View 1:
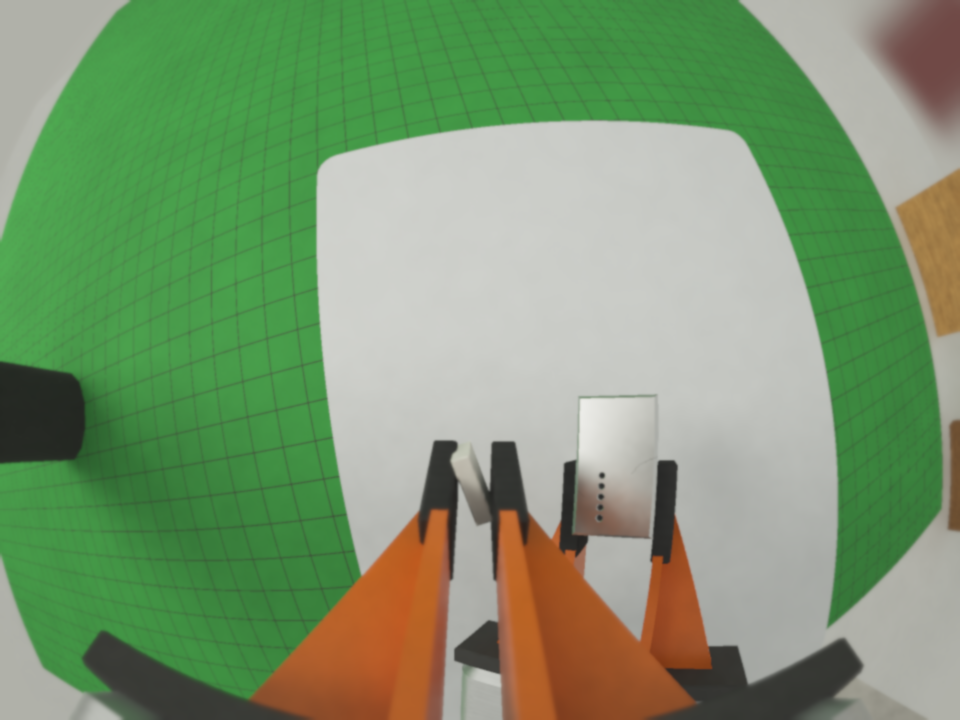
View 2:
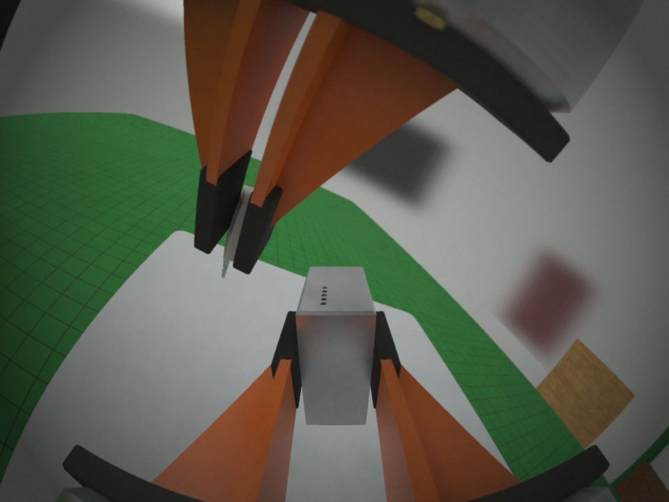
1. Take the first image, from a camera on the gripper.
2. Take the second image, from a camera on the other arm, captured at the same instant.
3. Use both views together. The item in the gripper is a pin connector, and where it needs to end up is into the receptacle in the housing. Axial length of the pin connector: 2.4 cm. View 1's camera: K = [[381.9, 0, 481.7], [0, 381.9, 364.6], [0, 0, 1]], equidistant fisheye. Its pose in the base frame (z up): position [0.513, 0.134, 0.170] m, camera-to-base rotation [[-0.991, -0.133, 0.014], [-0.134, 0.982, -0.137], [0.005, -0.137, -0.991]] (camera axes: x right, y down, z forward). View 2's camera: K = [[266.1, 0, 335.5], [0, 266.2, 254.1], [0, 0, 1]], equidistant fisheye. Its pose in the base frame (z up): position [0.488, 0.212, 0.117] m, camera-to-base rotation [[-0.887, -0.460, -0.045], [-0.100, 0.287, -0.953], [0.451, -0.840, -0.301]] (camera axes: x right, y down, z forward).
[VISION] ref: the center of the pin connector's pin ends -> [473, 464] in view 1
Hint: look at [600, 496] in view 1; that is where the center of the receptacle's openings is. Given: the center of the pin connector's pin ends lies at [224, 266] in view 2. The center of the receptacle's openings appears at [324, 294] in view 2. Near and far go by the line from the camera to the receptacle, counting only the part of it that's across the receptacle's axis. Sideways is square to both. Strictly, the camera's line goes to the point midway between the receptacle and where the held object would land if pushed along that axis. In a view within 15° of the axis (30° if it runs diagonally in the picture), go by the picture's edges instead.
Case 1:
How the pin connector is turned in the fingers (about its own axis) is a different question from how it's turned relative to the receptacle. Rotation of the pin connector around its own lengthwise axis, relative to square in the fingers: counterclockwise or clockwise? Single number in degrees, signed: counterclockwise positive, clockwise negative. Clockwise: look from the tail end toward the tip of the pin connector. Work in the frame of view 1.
+21
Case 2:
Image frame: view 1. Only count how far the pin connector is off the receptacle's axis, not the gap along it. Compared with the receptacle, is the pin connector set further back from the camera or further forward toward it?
Further back
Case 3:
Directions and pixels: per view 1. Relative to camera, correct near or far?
Near
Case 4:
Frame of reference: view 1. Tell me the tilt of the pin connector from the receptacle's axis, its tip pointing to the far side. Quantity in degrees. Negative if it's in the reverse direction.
+24
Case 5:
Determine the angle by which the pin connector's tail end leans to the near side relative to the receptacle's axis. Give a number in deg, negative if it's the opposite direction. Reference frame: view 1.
+24
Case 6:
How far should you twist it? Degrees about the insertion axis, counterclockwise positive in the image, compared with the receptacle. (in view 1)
-21
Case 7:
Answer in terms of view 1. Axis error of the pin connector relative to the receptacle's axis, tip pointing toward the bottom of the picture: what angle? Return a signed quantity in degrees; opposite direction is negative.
-17
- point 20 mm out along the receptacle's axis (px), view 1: [583, 512]
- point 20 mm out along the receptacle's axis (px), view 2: [323, 220]
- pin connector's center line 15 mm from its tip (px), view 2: [238, 224]
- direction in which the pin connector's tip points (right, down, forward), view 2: [-0.46, 0.80, 0.39]
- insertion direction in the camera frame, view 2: [0.00, 0.96, 0.28]
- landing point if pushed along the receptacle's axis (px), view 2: [226, 283]
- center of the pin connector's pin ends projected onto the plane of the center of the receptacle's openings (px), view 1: [483, 463]
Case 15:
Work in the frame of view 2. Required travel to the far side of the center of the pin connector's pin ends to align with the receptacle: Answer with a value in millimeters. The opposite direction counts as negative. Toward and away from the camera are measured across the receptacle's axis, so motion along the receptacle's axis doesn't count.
-14.2
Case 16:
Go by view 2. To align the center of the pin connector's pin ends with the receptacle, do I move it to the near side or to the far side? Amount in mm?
near side, 14.2 mm
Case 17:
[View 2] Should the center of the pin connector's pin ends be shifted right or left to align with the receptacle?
right
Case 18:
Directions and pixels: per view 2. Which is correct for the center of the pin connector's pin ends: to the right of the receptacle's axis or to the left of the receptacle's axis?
left
